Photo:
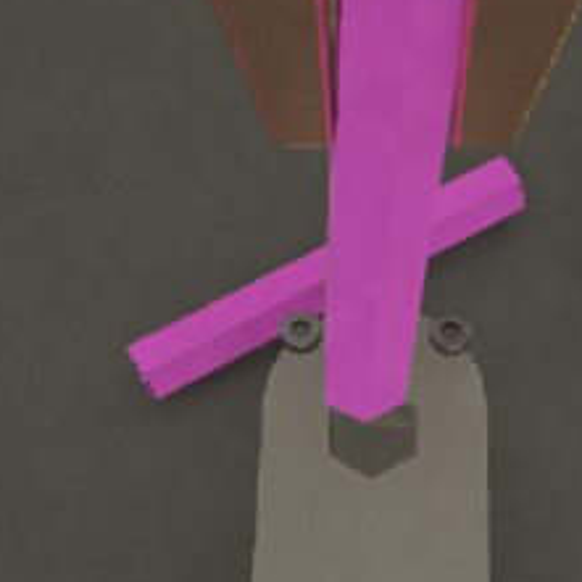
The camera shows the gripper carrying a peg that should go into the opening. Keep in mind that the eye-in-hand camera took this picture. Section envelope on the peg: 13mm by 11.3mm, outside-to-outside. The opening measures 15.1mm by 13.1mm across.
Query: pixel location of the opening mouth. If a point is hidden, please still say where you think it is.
(372, 429)

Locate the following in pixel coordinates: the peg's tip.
(363, 385)

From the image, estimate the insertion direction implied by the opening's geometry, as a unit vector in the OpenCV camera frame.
[0.00, 0.34, 0.94]

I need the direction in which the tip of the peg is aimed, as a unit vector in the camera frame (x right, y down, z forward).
[-0.07, 0.47, 0.88]

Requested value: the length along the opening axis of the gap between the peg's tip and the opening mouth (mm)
8.2

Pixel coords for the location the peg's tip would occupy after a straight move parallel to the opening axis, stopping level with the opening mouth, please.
(364, 407)

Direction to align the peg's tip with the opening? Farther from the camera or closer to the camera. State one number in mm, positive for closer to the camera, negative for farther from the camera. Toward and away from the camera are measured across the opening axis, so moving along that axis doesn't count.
3.7

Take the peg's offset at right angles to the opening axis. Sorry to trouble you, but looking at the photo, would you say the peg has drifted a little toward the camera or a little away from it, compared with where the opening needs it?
away

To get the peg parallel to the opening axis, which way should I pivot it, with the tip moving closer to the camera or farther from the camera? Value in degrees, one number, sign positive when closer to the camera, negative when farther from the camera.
-8

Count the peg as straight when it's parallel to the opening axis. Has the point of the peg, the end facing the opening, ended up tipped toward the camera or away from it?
Toward the camera

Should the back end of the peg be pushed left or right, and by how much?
Left, 4°

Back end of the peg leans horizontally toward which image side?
Right

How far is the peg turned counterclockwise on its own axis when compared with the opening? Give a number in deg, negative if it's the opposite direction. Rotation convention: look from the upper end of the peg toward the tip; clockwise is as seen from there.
6
